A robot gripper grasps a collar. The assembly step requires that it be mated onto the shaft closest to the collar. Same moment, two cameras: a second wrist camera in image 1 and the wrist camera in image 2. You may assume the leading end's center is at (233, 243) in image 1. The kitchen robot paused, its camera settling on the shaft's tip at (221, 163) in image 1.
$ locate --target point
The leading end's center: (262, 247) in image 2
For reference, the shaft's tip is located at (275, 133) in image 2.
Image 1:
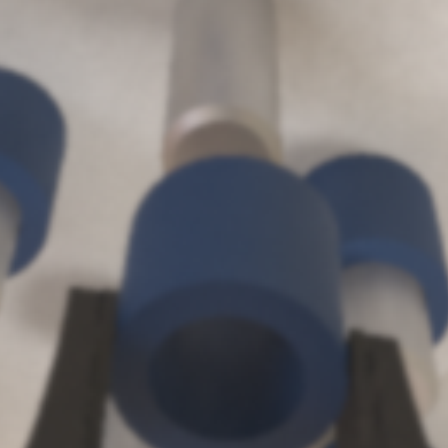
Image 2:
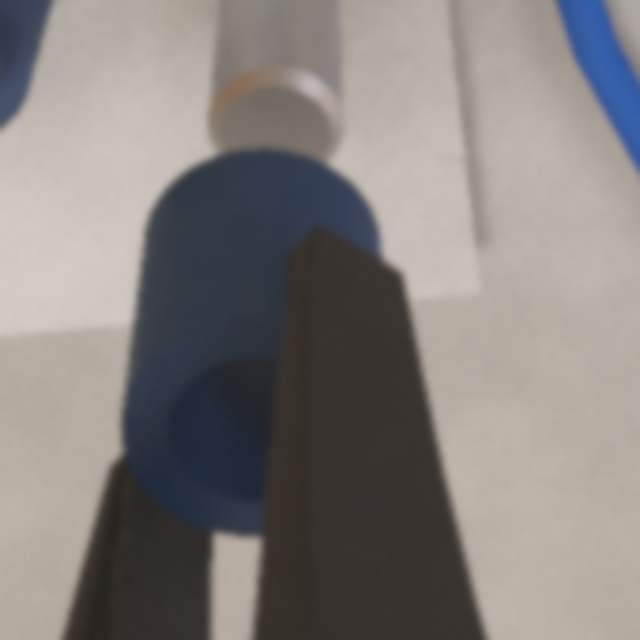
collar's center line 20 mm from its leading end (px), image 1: (226, 378)
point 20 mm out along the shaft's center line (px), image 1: (218, 277)
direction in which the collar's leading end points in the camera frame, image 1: [0.05, -0.40, 0.92]
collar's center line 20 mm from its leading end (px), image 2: (258, 429)
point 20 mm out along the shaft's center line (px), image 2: (270, 286)
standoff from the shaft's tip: 14.1 mm
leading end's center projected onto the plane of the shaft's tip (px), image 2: (266, 143)
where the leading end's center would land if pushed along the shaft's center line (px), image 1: (234, 166)

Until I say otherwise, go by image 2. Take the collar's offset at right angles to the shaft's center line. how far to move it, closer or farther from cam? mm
closer, 1.2 mm

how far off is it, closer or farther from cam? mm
farther, 1.2 mm

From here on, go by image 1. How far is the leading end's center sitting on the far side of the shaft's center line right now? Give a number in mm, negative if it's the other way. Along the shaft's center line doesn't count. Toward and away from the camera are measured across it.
0.3
